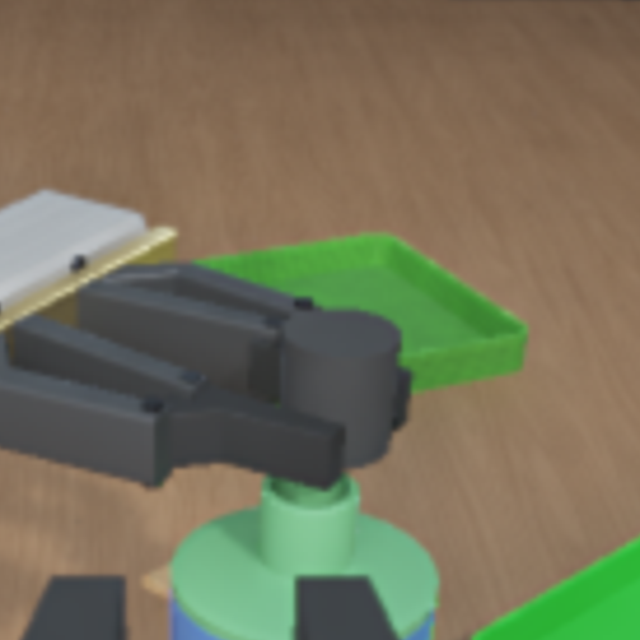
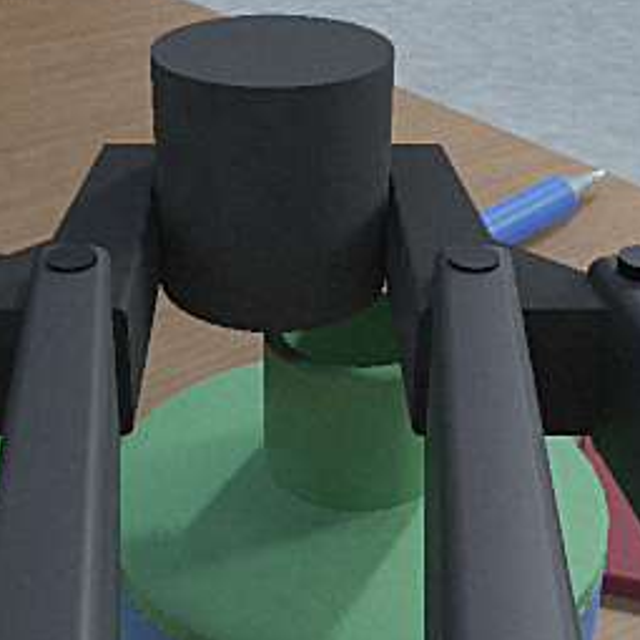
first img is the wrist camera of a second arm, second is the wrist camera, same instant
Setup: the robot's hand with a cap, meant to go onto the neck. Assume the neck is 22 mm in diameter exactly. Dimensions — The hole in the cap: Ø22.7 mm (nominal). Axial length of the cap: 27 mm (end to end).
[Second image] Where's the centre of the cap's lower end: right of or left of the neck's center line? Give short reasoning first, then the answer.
Bottom at [272, 277], neck at [357, 325]
Gap along the axis ≈ 6.4 mm
Pushed straight on, it lands at [272, 326]
Its miss has a component of 85.3 px left
Scale that way ≈ 8.63 px/mm
Offset = 85.3 / 8.63 = 9.9 mm
Answer: left
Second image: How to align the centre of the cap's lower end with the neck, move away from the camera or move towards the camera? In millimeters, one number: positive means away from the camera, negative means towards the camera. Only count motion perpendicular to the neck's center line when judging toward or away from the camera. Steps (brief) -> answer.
The second image: bottom at [272, 277], neck at [357, 325]
The first image: bottom at [333, 443], neck at [310, 486]
Let g be the gap along the axis, d the offset away from the second image's camera, and s the offset to the right in the second image
s ≈ -9.9 mm
In the second image it looks 5.1 mm out along the axis: 0.87 g + 0.5 d + 0.02 s = 5.1
In the first image it looks 4.4 mm across the axis (right is positive): 0.87 d - 0.49 s = 4.4
Solving: g = 6.4 mm, d = -0.5 mm
Answer: +0.5
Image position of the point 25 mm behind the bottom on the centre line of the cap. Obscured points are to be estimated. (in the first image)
[341, 340]
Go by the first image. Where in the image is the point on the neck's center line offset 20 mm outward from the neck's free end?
[316, 405]
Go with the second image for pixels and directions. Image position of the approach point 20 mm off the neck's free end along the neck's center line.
[363, 165]
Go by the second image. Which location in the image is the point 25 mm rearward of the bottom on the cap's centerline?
[272, 65]
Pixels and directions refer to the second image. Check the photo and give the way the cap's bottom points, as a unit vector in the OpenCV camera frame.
[0.00, 0.91, 0.42]
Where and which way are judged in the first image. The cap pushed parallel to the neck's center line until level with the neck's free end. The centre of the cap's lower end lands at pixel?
[331, 468]
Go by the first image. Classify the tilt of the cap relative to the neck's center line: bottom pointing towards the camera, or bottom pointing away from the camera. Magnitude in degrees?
0 deg
